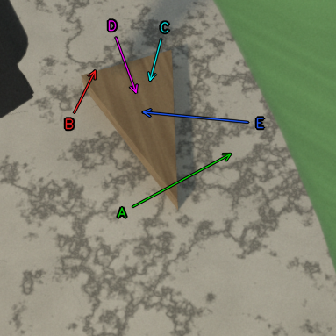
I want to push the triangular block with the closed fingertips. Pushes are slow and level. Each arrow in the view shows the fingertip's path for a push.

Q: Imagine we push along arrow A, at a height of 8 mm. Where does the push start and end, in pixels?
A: From [132, 206] to [230, 153]

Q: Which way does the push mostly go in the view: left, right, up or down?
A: right

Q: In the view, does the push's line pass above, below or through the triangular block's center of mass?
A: Below it

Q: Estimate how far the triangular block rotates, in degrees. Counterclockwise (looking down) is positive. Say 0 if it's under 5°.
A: 43
